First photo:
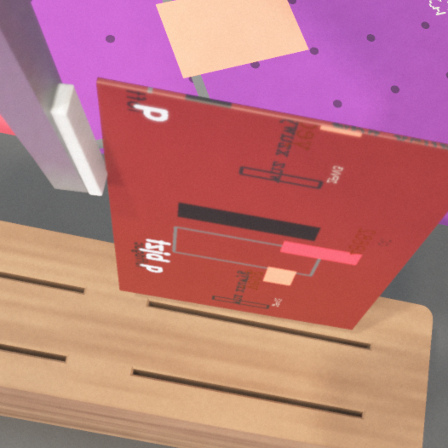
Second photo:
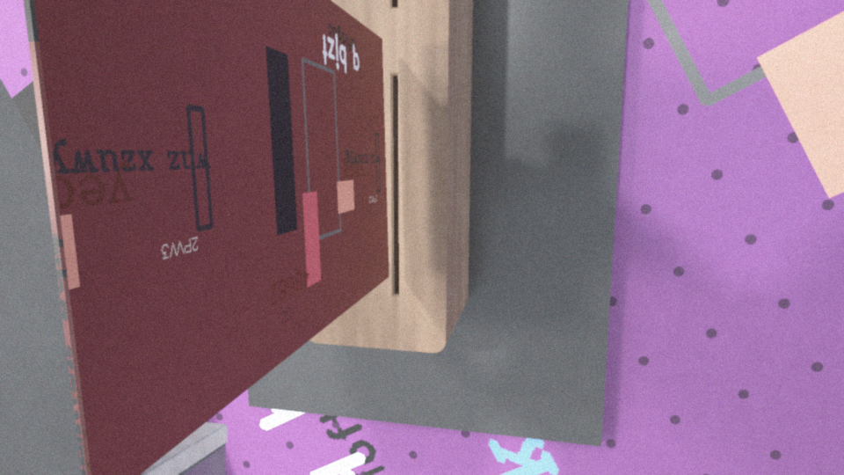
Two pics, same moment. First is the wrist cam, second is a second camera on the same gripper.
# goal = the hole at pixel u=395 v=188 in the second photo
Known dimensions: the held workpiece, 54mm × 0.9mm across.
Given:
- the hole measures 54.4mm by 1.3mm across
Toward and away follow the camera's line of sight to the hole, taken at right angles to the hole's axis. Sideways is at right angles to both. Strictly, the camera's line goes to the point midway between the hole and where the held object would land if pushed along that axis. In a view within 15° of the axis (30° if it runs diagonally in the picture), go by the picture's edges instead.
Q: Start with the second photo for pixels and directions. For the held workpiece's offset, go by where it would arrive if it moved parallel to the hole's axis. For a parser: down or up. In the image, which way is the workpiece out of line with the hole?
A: up
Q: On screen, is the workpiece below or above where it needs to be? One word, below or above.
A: above
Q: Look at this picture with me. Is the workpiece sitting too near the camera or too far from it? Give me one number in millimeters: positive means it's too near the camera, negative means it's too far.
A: +0.8 mm
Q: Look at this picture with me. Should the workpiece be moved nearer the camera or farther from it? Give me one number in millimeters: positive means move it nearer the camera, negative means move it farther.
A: -0.8 mm
